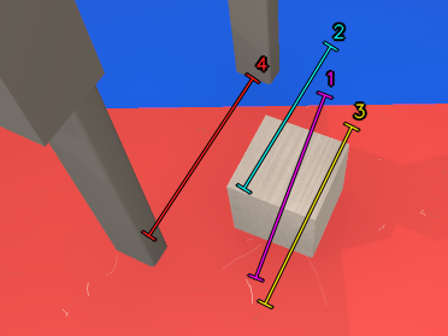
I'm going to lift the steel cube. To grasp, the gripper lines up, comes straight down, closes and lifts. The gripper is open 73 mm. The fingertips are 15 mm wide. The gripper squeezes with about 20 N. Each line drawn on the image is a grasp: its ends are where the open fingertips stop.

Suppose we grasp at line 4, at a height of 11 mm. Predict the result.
The fingers miss it, and close on air.
